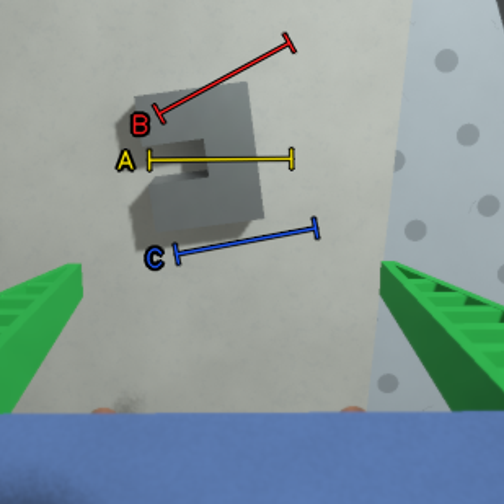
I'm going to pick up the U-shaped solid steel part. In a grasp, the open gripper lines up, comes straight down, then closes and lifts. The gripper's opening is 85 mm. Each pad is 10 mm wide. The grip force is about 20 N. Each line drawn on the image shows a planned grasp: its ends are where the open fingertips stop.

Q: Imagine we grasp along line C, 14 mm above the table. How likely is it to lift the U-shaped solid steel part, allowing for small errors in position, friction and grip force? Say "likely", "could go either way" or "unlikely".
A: unlikely
